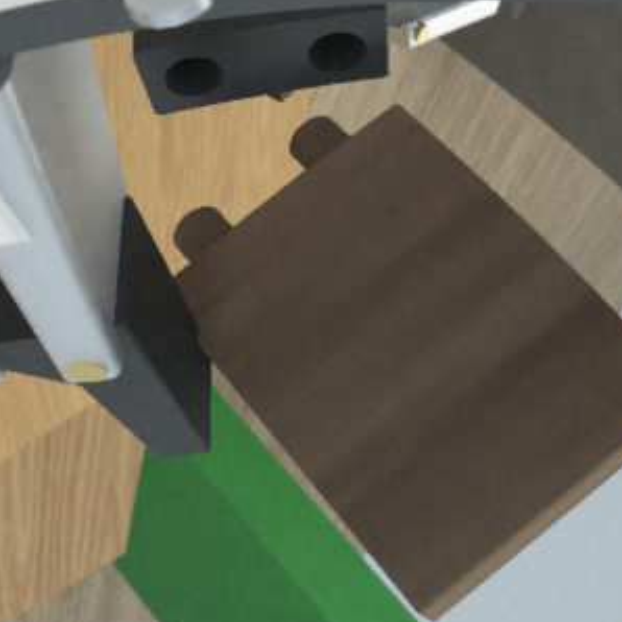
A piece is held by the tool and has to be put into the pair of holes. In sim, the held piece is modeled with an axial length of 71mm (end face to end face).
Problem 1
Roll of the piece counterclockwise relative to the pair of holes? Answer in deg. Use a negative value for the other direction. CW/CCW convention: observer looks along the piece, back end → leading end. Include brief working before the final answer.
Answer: Across its leading end, its midline runs from (173, 242) to (329, 120)
Matched to the pair of holes, that would run from (169, 235) to (332, 128)
So it's rolled about 8° counterclockwise
Final answer: 8
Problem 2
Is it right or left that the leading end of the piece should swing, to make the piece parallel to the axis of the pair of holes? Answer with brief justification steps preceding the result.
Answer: Leading end at (251, 179)
50 mm back along its center line: (456, 398)
If it were straight, that would be at (285, 472)
The difference has a component of 178.6 px right
At about 7.22 px/mm, that's 178.6 / 7.22 = 24.7 mm
Its back end leans asin(24.7 / 50) = 30° that way, so its leading end points left
Final answer: right
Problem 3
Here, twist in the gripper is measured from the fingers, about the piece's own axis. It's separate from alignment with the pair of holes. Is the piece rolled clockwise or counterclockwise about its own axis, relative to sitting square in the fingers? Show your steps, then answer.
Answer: Across its leading end, its midline runs from (173, 242) to (329, 120)
Square in the fingers, that would run from (168, 234) to (332, 129)
So it's rolled about 9° counterclockwise
Final answer: counterclockwise
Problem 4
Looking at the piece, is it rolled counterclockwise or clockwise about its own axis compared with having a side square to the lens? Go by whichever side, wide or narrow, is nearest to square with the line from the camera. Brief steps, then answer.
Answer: Across its leading end, its midline runs from (173, 242) to (329, 120)
Square to the camera, that would run from (179, 247) to (326, 113)
So it's rolled about 8° clockwise
Final answer: clockwise
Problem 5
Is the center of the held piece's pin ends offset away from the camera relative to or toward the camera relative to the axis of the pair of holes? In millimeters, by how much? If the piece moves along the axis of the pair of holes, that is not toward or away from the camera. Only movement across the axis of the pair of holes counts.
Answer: away, 7.7 mm
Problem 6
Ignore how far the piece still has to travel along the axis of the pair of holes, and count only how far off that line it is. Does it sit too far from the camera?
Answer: Yes.
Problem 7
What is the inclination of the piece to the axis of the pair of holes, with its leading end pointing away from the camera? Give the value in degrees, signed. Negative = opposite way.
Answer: 4
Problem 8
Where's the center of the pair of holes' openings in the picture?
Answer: (265, 63)
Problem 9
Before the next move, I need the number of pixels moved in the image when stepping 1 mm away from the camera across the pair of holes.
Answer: 4.0
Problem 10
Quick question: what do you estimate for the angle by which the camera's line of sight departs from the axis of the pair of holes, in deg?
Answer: 47 deg
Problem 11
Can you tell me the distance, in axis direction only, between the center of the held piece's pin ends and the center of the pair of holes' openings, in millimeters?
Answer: 18.2 mm
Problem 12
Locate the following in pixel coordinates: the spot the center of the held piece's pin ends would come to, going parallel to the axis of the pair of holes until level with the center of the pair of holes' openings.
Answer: (243, 96)
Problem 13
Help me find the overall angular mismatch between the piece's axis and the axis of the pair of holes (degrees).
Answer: 30 deg
